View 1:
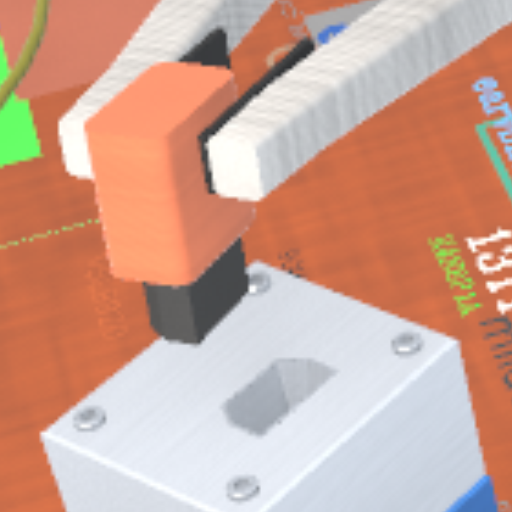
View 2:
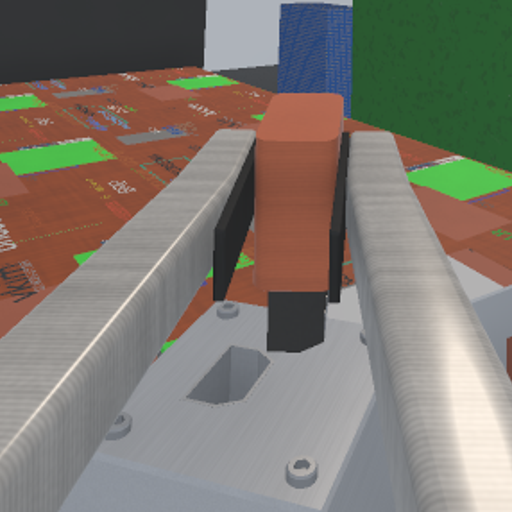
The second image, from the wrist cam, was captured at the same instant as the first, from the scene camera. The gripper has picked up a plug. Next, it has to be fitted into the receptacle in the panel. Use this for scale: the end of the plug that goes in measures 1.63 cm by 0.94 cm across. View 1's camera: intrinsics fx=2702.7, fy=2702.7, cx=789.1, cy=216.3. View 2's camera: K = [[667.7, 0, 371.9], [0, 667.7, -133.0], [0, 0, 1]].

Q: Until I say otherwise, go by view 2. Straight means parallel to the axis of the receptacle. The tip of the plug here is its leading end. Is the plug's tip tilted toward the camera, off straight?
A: No.
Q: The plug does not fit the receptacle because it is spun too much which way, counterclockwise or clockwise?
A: counterclockwise
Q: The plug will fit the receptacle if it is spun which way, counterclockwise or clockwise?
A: clockwise
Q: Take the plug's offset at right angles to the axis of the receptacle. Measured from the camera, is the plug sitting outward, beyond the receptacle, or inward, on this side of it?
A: Inward
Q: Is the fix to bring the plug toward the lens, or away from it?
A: Away from the lens, 5 mm.
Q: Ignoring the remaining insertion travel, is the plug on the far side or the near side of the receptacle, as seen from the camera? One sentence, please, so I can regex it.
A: It is on the near side.
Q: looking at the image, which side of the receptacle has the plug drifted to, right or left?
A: right
